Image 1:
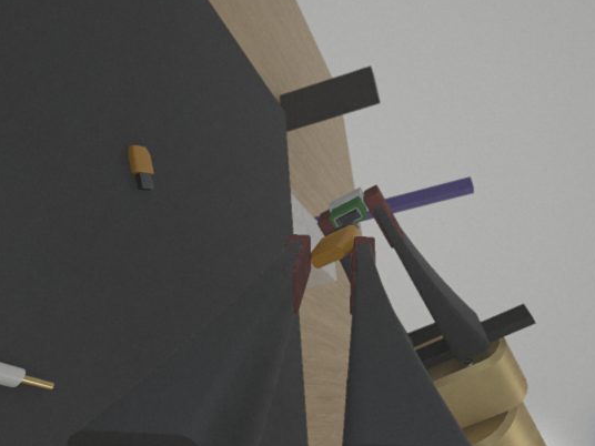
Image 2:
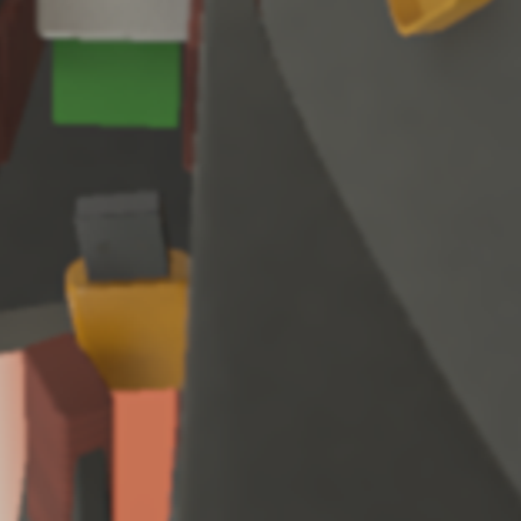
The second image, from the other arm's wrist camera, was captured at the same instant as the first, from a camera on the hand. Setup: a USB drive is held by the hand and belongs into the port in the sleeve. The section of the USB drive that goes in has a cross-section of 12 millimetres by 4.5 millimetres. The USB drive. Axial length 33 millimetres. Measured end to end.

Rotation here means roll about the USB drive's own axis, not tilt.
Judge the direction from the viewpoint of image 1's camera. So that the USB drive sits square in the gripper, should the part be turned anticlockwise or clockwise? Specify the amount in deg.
30° clockwise

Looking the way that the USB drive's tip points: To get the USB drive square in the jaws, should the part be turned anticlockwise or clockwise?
clockwise

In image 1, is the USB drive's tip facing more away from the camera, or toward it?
away
